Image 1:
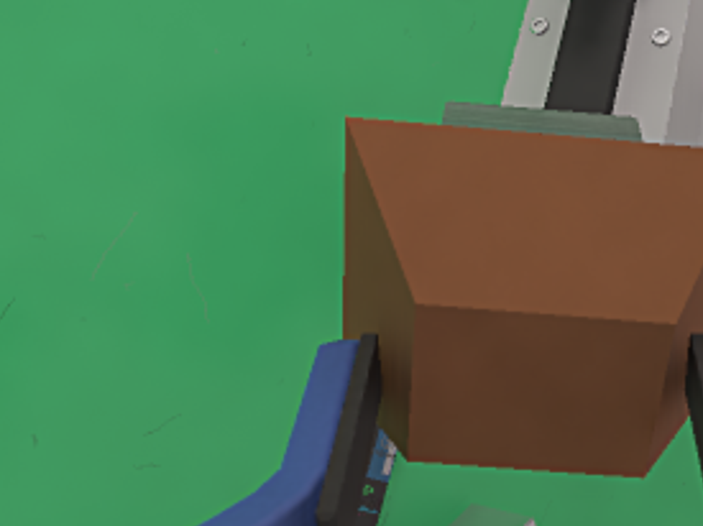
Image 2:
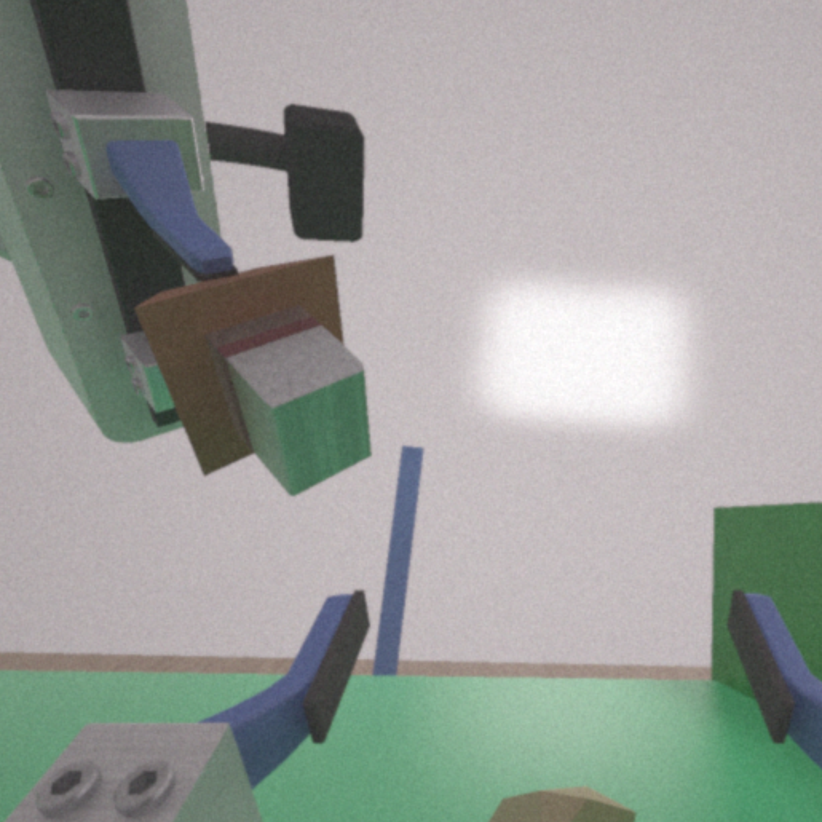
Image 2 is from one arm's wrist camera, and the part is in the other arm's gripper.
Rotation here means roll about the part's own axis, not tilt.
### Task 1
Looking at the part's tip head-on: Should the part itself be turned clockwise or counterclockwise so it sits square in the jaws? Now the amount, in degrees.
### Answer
6° clockwise
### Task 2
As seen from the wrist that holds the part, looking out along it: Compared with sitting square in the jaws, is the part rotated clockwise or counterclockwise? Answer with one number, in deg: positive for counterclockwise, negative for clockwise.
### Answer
-6
